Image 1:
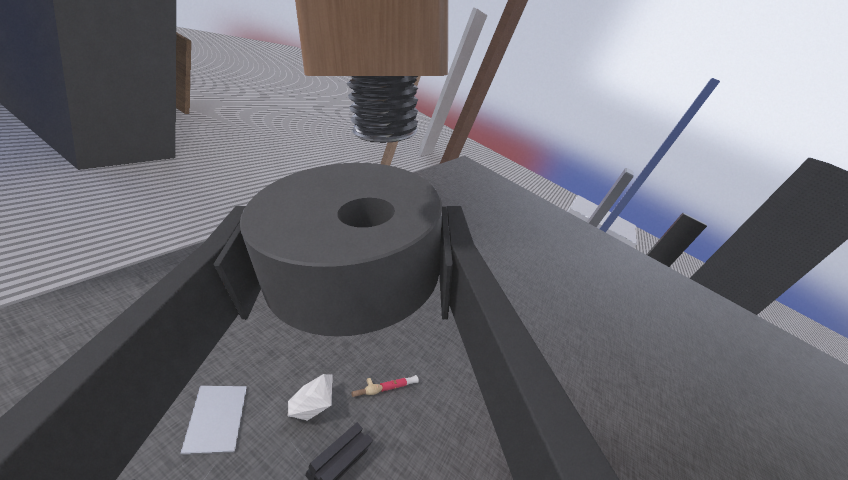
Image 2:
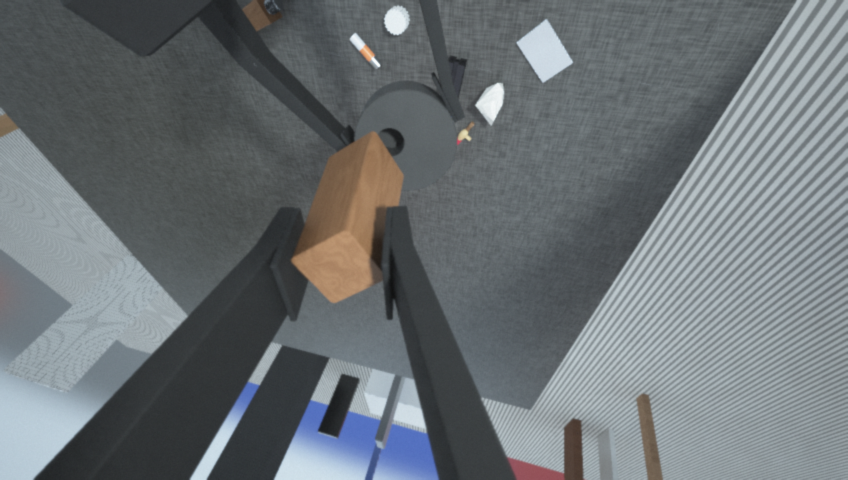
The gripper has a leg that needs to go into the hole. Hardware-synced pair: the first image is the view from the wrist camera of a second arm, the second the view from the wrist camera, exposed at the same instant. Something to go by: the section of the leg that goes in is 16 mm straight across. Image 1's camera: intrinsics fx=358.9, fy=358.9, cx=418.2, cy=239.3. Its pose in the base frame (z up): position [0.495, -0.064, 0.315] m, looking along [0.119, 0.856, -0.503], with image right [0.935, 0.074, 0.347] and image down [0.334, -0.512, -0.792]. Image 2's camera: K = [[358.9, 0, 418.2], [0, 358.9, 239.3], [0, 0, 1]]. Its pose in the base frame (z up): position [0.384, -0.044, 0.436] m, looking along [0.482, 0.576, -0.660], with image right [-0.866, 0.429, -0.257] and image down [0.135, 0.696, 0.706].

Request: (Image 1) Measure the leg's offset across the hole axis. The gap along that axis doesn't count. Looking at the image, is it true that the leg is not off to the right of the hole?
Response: No

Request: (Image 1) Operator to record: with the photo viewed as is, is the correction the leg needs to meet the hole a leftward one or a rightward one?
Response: Leftward

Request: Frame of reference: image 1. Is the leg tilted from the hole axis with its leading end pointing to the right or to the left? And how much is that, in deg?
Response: 0.0 deg

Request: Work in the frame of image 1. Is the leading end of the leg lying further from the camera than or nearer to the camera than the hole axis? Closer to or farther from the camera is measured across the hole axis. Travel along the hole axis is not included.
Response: nearer

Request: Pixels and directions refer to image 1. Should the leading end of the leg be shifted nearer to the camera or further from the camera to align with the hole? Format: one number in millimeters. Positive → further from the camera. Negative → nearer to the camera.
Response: 6

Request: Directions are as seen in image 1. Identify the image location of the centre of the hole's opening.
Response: (366, 211)

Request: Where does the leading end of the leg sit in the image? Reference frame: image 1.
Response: (385, 131)

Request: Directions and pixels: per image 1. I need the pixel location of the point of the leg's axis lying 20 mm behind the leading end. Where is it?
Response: (380, 36)

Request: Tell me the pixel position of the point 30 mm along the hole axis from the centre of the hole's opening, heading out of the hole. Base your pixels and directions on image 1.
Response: (355, 106)

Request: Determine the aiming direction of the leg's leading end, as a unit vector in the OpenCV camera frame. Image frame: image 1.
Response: [0.00, 0.81, 0.59]

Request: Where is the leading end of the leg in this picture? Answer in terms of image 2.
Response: (369, 156)

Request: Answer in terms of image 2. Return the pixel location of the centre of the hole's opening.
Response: (390, 142)

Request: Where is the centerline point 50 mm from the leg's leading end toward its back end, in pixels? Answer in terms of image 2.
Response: (357, 202)

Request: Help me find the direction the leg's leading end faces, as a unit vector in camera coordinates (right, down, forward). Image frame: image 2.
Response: [-0.02, -0.55, 0.83]

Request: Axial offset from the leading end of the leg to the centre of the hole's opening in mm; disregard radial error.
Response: 26 mm

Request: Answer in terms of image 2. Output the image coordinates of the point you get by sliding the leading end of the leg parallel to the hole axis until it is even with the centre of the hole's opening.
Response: (374, 140)

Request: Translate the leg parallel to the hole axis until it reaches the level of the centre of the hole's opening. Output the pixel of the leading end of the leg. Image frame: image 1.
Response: (390, 221)
